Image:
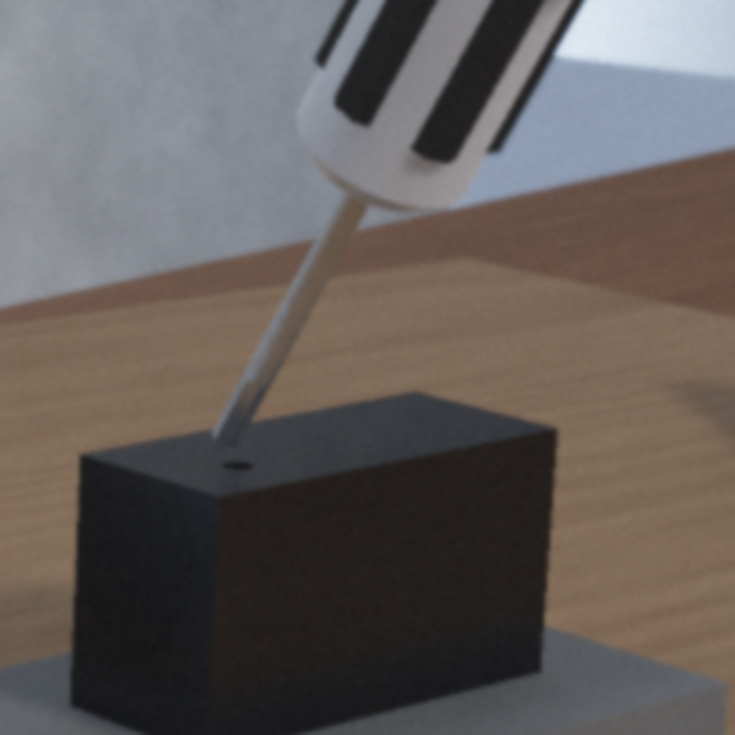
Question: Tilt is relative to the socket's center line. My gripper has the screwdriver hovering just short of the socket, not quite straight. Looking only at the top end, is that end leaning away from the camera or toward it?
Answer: Toward the camera.
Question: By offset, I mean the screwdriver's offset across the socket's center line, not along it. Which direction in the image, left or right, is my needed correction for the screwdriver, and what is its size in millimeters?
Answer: Right, 2 mm
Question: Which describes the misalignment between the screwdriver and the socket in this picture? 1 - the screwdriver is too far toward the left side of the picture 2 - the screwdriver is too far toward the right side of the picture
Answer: 1
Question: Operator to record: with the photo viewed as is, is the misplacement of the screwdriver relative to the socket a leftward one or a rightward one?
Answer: Leftward
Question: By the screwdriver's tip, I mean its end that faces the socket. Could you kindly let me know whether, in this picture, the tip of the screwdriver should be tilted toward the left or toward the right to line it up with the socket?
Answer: The tip should be tilted toward the right.
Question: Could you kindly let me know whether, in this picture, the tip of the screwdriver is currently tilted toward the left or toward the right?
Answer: The tip is tilted toward the left.
